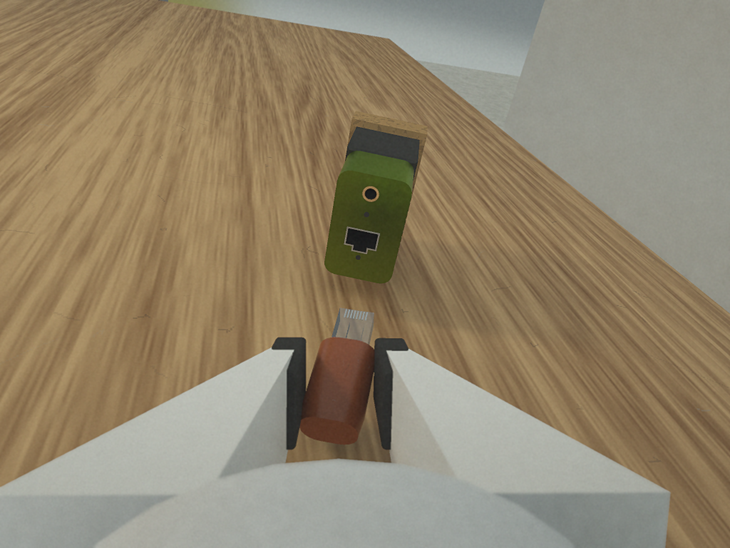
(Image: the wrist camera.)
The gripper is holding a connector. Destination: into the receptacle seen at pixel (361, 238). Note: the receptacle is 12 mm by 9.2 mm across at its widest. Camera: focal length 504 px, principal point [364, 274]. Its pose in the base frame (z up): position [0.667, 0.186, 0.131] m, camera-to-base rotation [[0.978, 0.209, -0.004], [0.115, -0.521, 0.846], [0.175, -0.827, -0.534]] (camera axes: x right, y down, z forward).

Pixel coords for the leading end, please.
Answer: [357, 316]

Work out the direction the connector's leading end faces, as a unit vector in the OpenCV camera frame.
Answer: [0.17, -0.68, 0.71]

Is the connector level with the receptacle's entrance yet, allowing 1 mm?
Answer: No

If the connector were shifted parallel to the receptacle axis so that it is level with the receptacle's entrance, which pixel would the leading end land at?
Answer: [369, 259]

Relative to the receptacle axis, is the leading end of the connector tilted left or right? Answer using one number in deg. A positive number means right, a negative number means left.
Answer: 1

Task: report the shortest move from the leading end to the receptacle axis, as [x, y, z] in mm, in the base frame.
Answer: [-4.6, 0.0, 8.3]

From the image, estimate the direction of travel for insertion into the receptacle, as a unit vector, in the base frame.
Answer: [0.00, 1.00, 0.00]

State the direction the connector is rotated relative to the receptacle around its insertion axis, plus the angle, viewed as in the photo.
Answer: counterclockwise, 7°

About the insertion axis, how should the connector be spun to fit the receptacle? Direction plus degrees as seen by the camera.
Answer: CW 7°

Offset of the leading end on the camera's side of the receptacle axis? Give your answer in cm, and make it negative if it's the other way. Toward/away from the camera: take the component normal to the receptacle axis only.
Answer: -0.8

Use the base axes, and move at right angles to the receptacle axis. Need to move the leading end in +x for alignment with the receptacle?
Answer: No

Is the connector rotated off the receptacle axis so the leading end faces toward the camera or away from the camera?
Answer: Toward

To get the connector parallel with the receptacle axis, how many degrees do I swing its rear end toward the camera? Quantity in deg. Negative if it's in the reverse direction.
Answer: 12
